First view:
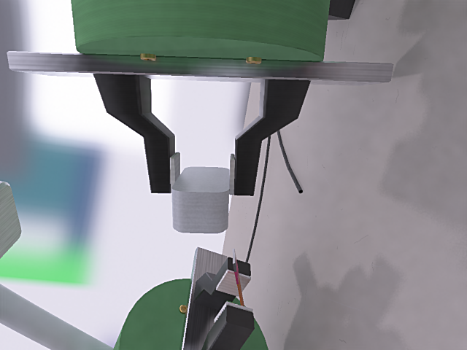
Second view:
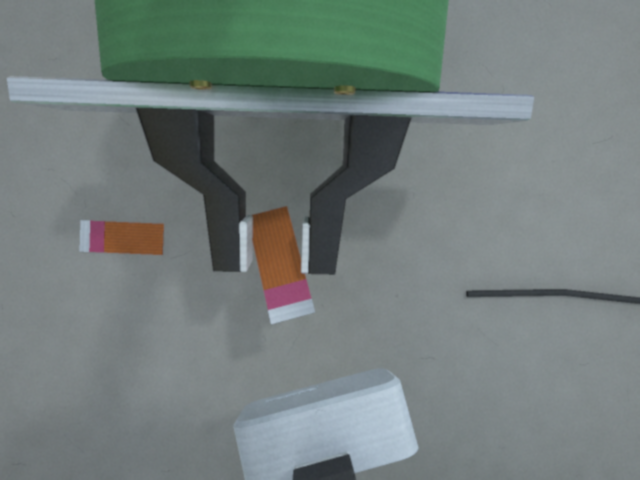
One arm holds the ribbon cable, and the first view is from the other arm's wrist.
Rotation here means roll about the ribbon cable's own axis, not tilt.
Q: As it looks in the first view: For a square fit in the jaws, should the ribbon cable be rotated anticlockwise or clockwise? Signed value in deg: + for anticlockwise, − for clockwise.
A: -3
